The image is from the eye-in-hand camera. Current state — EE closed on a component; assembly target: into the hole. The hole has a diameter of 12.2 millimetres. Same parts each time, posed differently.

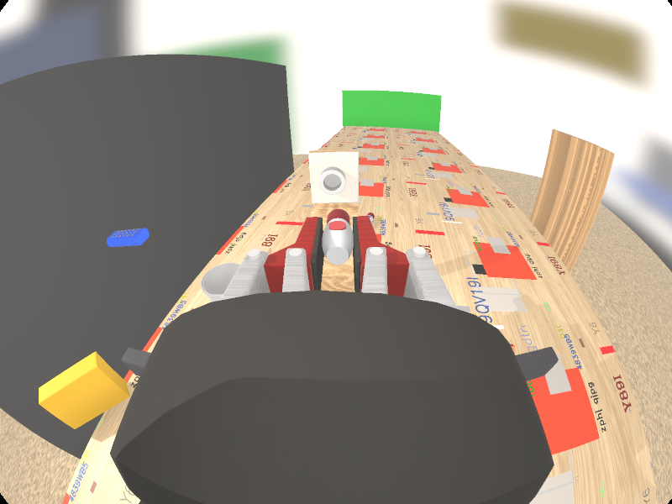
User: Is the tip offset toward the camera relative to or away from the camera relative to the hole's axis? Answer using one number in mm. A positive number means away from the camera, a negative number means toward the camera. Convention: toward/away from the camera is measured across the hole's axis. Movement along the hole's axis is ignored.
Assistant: 0.8
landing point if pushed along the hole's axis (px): (339, 184)
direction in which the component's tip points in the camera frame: [0.01, -0.58, 0.81]
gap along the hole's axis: 50.8 mm

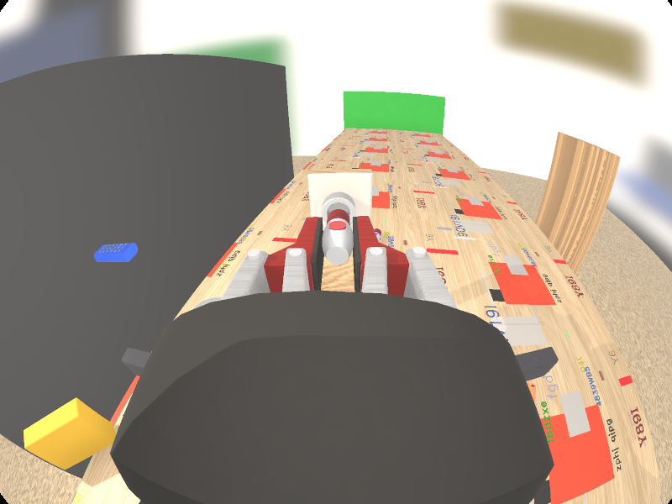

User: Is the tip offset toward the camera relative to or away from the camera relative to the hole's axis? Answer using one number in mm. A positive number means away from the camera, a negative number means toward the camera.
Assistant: 0.0
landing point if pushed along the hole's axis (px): (338, 213)
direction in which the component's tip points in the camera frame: [0.02, -0.57, 0.82]
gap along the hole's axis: 5.9 mm

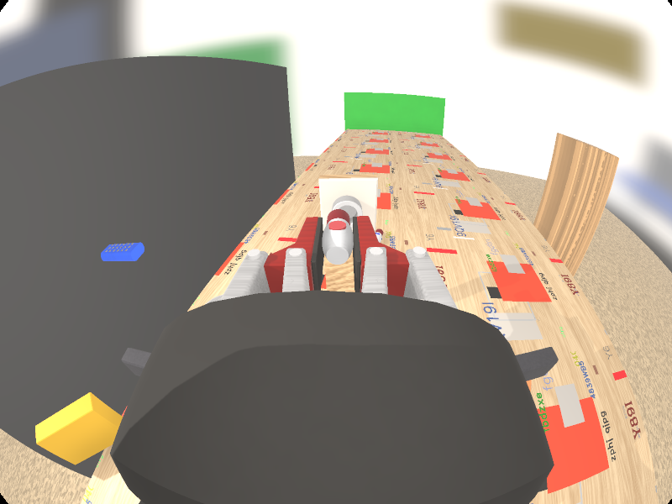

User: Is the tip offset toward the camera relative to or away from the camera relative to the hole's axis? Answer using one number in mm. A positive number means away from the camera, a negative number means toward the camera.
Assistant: -6.8
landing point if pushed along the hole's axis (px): (338, 204)
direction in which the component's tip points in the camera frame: [0.02, -0.57, 0.82]
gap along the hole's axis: 17.3 mm

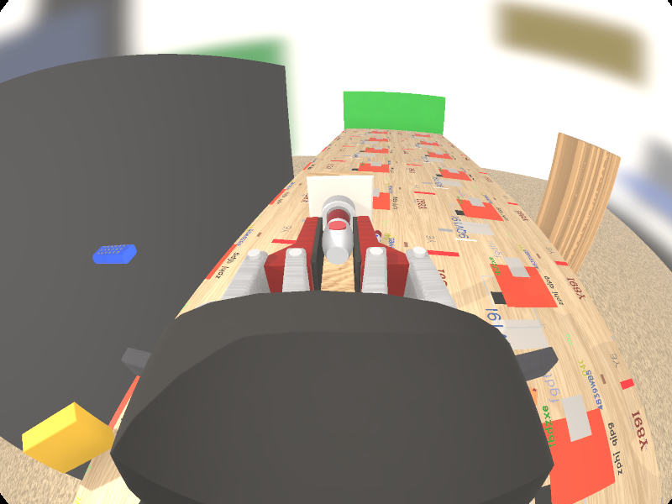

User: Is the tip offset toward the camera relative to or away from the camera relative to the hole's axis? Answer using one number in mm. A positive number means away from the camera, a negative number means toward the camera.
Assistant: -0.1
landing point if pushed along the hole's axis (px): (338, 217)
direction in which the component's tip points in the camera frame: [0.02, -0.57, 0.82]
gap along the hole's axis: 1.6 mm

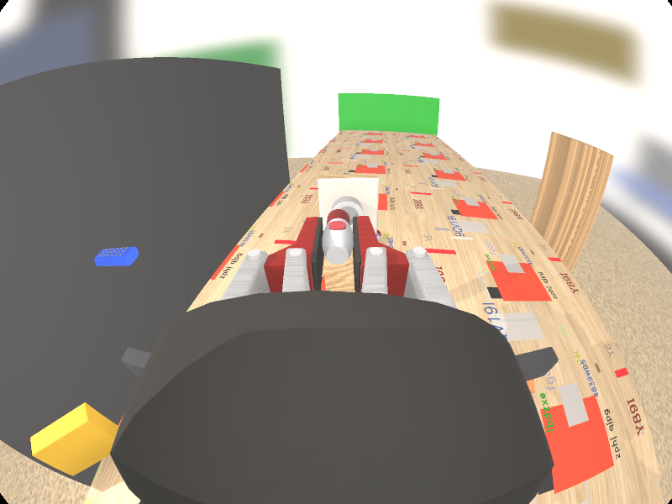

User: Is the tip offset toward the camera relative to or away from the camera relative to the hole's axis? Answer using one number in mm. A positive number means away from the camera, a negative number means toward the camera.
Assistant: -5.1
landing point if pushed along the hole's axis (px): (338, 209)
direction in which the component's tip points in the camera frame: [0.02, -0.57, 0.82]
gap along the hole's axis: 11.7 mm

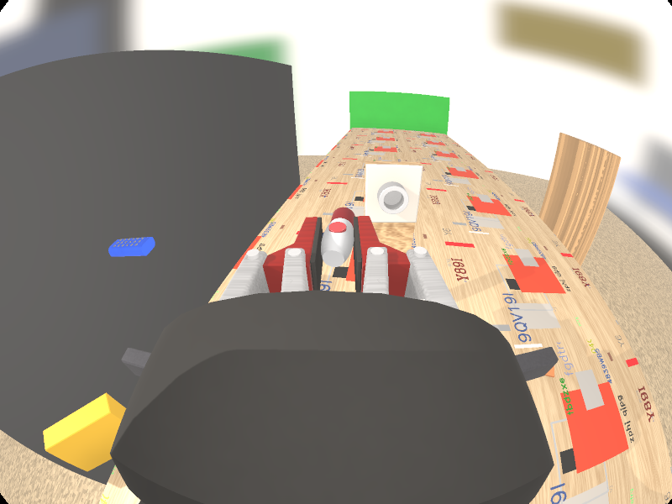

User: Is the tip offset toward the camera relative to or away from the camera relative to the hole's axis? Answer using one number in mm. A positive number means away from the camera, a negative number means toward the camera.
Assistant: -7.7
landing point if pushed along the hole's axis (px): (343, 199)
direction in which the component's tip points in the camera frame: [0.15, -0.65, 0.75]
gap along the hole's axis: 21.7 mm

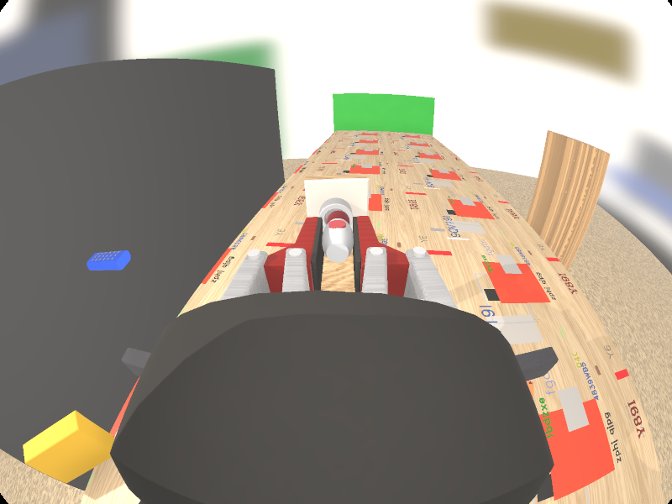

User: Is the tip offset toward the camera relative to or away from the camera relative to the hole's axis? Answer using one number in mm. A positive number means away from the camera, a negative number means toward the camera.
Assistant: -1.7
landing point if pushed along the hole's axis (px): (338, 216)
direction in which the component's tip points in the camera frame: [0.01, -0.52, 0.86]
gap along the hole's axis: 4.5 mm

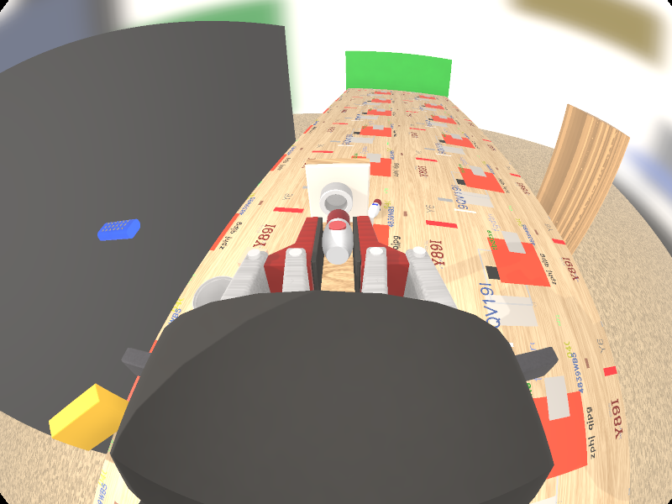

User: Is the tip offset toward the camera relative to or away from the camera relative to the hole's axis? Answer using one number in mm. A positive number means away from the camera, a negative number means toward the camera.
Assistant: 1.4
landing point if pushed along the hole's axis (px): (338, 206)
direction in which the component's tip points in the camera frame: [0.02, -0.57, 0.82]
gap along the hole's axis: 11.1 mm
